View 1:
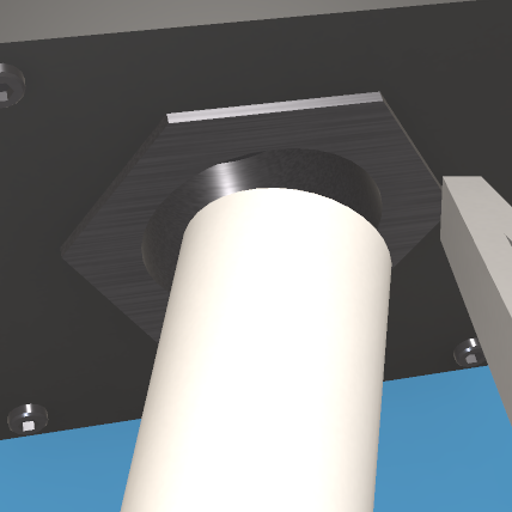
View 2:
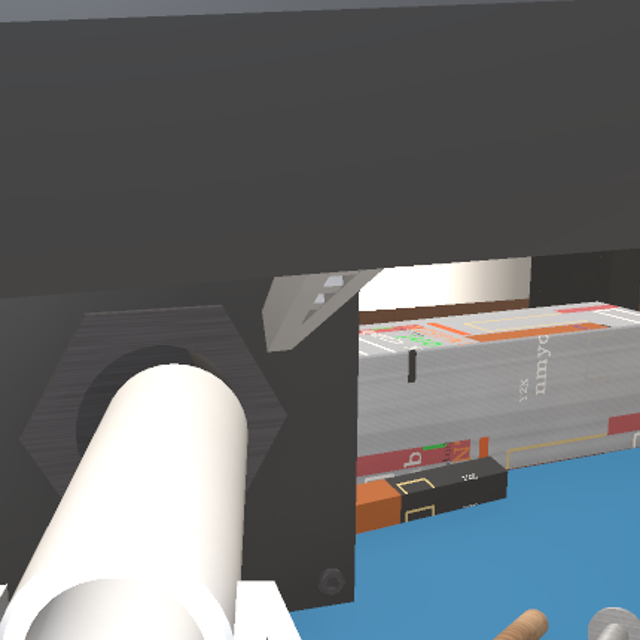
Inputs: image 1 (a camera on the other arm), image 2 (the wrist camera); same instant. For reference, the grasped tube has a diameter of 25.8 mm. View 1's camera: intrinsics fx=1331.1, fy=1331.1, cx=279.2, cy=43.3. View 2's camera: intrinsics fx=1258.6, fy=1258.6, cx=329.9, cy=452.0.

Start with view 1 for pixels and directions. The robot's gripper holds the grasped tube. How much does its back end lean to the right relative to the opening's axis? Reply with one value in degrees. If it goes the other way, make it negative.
-18.8
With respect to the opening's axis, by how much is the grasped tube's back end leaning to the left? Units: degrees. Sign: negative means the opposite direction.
18.8
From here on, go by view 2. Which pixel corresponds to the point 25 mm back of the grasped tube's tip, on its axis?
(165, 474)
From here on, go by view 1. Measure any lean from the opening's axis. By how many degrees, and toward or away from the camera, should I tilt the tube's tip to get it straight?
6.3 degrees, toward the camera.
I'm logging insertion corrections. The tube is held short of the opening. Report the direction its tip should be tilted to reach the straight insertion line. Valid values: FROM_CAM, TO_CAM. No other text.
TO_CAM
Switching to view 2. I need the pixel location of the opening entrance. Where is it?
(159, 427)
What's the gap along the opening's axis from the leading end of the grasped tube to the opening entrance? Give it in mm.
5 mm
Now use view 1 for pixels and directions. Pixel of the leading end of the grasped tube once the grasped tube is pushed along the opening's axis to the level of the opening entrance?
(277, 231)
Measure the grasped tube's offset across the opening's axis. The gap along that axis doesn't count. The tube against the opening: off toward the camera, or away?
away
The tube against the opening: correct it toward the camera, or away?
toward the camera
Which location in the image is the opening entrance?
(263, 232)
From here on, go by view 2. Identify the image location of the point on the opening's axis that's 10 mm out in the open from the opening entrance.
(174, 442)
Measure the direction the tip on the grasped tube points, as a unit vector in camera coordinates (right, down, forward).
[-0.05, -0.27, 0.96]
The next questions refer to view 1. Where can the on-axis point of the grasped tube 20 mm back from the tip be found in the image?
(264, 400)
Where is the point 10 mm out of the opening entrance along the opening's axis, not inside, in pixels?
(281, 297)
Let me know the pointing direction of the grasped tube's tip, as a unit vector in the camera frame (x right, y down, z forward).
[0.12, -0.65, 0.75]
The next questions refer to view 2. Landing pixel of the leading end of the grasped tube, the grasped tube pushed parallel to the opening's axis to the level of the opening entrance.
(169, 427)
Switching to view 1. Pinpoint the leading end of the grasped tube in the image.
(286, 260)
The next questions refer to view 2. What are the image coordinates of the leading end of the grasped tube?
(176, 434)
